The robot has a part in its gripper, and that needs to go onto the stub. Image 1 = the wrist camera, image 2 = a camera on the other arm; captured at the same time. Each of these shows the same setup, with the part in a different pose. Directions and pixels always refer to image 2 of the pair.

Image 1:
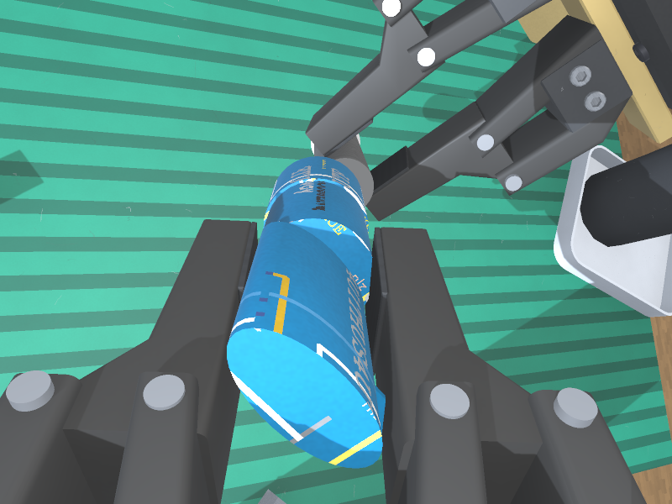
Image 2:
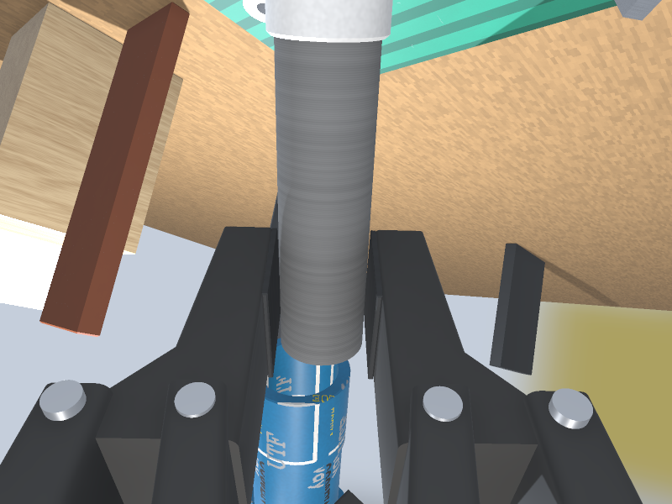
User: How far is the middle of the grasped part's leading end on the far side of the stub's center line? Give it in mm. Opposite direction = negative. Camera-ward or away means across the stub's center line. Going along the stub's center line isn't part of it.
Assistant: 6.1

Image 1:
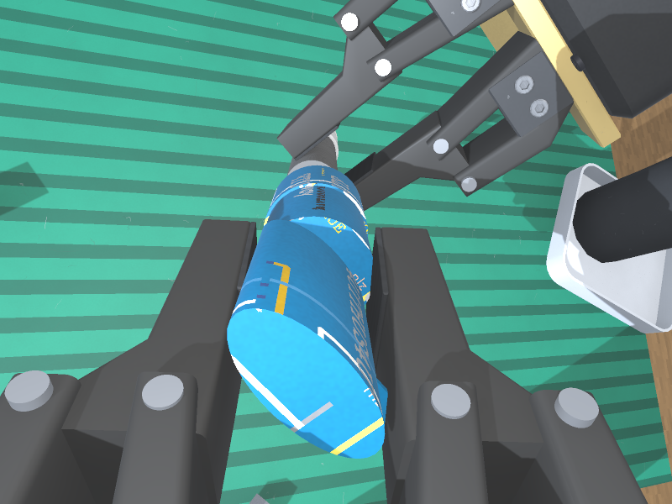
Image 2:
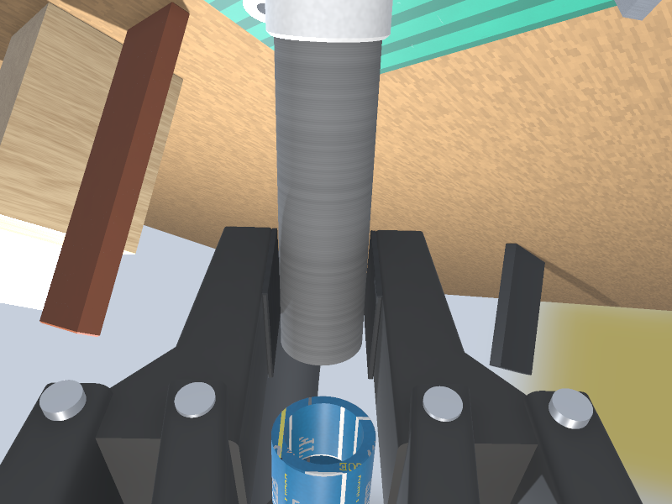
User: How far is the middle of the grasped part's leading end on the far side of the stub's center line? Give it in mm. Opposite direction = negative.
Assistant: -1.6
